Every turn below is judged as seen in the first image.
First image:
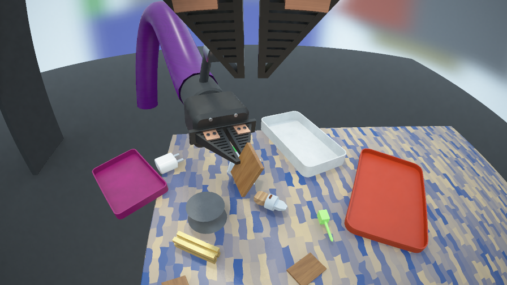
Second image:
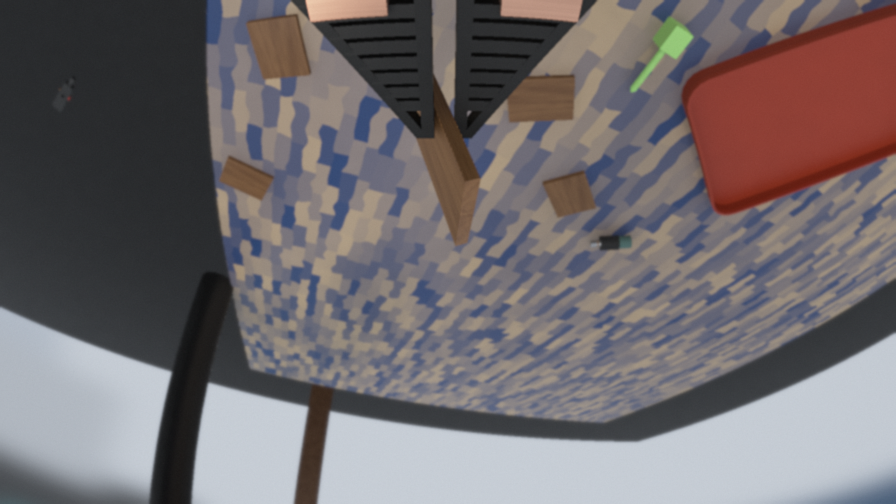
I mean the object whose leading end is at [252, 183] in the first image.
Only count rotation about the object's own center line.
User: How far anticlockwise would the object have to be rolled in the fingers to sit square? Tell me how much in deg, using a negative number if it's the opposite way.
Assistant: 18
